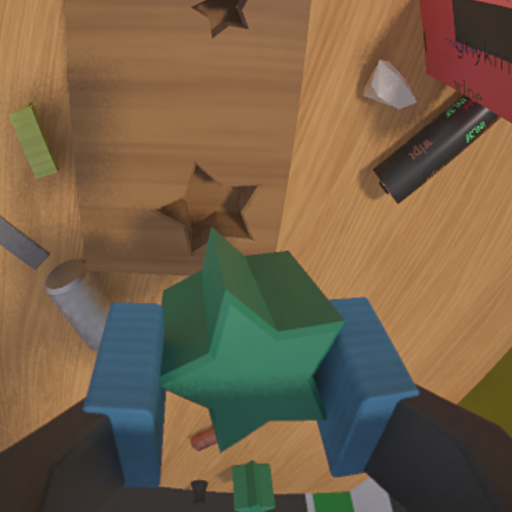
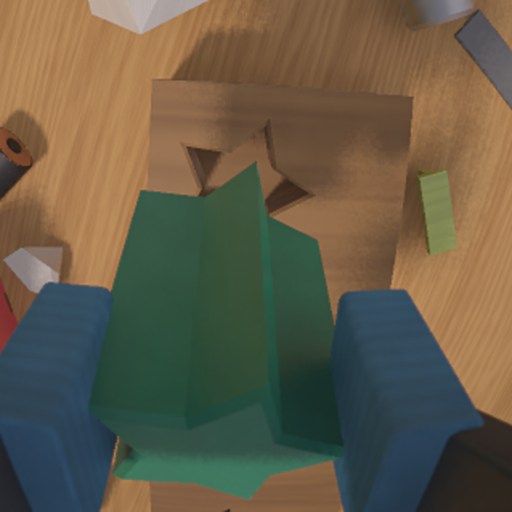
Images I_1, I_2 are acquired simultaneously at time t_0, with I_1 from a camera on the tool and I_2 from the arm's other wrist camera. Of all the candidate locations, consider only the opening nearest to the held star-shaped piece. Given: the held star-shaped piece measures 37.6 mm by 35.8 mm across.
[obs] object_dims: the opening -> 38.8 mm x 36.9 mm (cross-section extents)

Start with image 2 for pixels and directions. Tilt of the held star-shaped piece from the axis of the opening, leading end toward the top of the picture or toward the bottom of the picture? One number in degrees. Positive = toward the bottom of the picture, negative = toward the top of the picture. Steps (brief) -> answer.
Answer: Leading end at x=222, y=235
30 mm back along its center line: x=217, y=351
If it were straight, that would be at x=219, y=297
The difference has a component of 60.5 px toward the bottom of the picture
At about 5.56 px/mm, that's 60.5 / 5.56 = 10.9 mm
Its rear end leans asin(10.9 / 30) = 21° that way, so its leading end points toward the top of the picture
Final answer: -21

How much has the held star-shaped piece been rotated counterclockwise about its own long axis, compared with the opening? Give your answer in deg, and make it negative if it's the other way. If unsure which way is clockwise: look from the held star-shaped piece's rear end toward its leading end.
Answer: +2

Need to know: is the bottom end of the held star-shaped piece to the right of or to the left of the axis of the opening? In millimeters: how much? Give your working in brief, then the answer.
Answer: Leading end at x=222, y=235, opening at x=240, y=191
Gap along the axis ≈ 41.0 mm
Pushed straight in, it lands at x=224, y=190
Its miss has a component of 16.1 px left
Scale that way ≈ 3.47 px/mm
Offset = 16.1 / 3.47 = 4.6 mm
Final answer: Left, 4.6 mm

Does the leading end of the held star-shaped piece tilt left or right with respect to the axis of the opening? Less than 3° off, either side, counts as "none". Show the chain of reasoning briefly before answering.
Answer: Leading end at x=222, y=235
30 mm back along its center line: x=217, y=351
If it were straight, that would be at x=219, y=297
The difference has a component of 3.3 px left
At about 6.49 px/mm, that's 3.3 / 6.49 = 0.5 mm
Its rear end leans asin(0.5 / 30) = 1° that way, so its leading end points right
Final answer: none
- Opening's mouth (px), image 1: x=210, y=213
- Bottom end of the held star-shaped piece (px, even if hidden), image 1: x=231, y=288
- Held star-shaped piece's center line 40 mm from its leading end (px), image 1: x=250, y=358
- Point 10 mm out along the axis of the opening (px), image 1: x=211, y=228
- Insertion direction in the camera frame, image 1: [0.00, -0.47, 0.88]
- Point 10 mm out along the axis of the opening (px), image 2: x=241, y=199
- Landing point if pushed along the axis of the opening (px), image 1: x=223, y=213

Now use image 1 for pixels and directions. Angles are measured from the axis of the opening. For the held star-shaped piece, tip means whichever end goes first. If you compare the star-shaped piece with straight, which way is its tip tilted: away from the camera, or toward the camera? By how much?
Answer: Away from the camera, 21 degrees

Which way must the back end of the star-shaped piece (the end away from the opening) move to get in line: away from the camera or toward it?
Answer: Away from the camera
